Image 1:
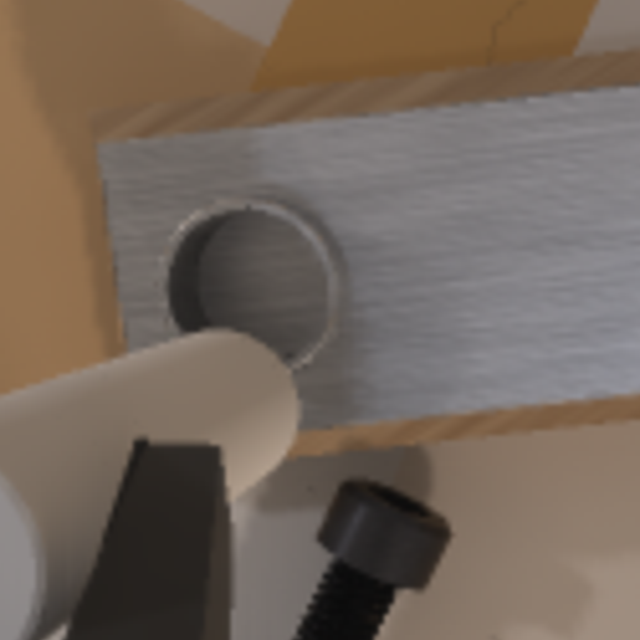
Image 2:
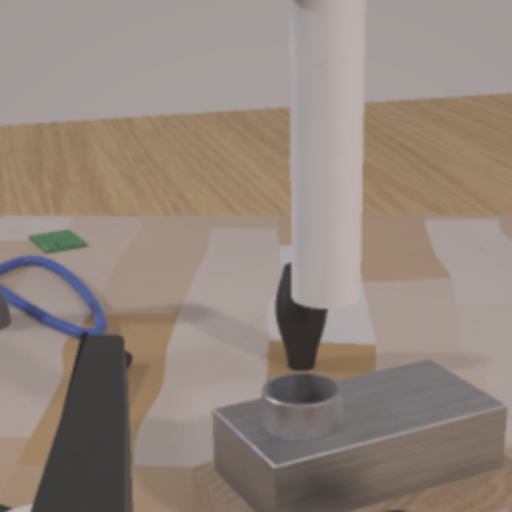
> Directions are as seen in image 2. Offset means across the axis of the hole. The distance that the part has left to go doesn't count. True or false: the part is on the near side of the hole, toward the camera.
True
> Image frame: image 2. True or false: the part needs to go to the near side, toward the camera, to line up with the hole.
False
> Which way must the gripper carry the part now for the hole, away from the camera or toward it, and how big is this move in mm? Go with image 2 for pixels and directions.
Away from the camera, 11 mm.
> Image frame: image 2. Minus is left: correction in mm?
-7 mm
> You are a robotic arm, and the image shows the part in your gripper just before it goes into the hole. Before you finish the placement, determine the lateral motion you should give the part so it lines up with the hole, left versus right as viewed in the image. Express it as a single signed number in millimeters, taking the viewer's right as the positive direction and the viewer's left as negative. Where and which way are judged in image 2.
-7 mm
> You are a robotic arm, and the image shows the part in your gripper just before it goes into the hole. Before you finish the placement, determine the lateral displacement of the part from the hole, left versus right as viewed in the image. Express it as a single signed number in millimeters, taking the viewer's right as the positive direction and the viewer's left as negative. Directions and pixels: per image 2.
+7 mm
